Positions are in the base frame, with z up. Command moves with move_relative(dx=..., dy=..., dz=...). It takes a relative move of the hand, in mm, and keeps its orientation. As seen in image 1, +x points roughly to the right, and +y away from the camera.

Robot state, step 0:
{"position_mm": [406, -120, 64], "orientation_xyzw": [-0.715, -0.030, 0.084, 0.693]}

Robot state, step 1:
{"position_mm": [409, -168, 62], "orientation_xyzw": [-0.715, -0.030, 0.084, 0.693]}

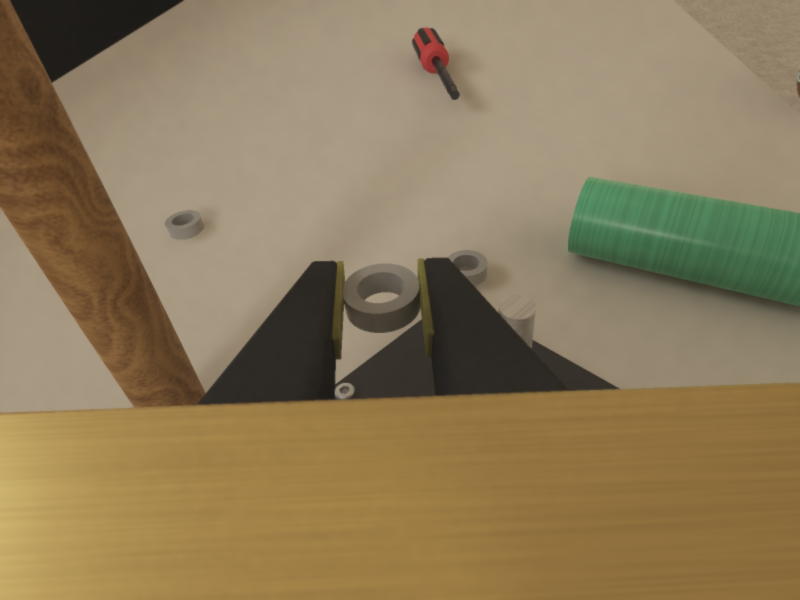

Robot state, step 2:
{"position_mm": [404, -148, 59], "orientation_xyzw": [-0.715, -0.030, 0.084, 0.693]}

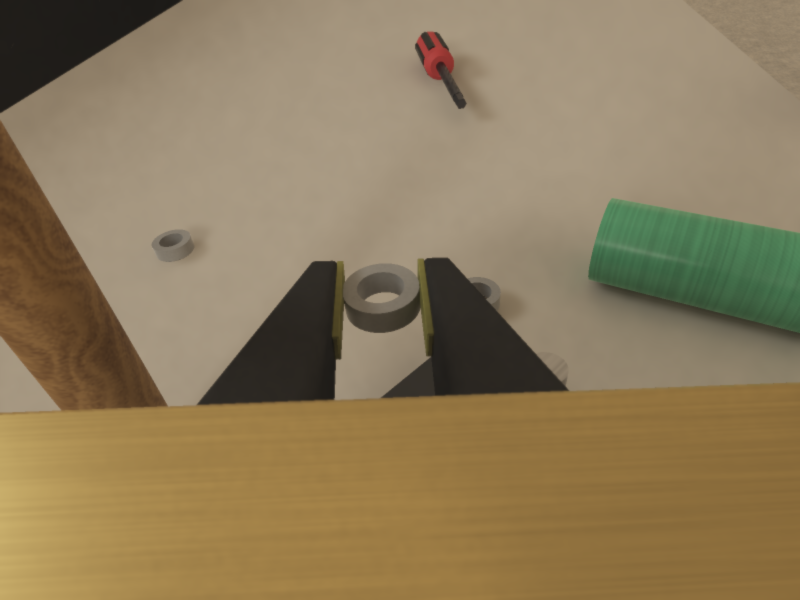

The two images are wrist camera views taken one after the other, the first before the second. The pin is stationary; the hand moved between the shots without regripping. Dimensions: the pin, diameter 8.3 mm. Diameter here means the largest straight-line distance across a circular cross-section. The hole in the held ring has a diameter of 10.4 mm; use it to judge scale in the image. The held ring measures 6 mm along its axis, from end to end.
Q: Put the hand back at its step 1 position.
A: move_relative(dx=5, dy=-20, dz=3)

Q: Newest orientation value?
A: [-0.715, -0.030, 0.084, 0.693]
